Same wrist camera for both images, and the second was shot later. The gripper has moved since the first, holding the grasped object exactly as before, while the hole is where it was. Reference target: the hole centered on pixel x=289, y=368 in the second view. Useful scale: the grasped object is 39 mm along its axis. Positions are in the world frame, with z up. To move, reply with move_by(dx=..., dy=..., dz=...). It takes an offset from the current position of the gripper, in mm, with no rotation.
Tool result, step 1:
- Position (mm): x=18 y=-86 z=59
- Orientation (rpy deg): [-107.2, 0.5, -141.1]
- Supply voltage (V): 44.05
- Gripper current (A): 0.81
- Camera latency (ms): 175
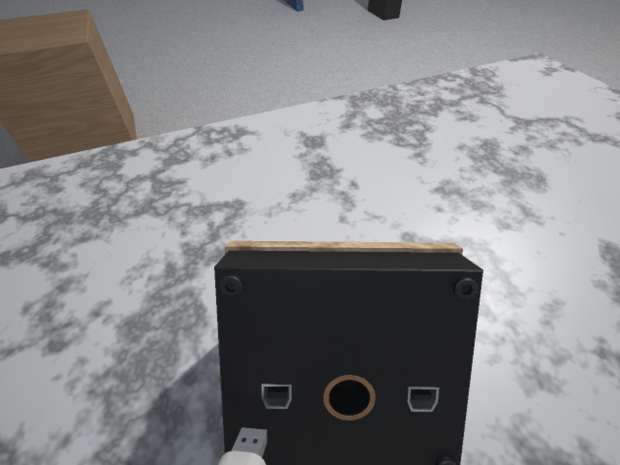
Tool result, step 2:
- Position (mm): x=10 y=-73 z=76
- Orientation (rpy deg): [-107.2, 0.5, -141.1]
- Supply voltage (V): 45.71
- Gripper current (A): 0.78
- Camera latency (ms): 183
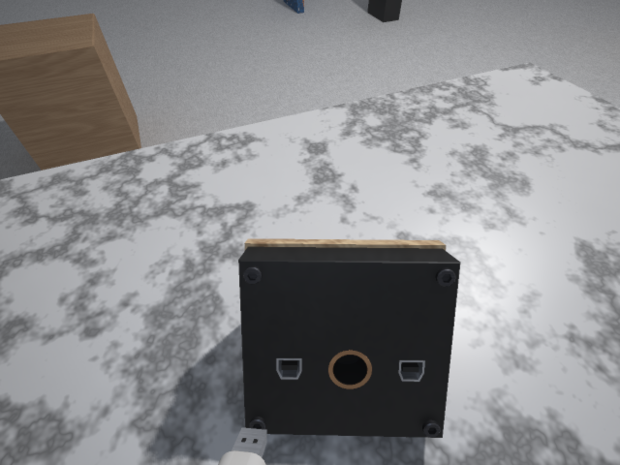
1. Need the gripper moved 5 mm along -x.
move_by(dx=-5, dy=0, dz=0)

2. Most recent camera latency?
183 ms
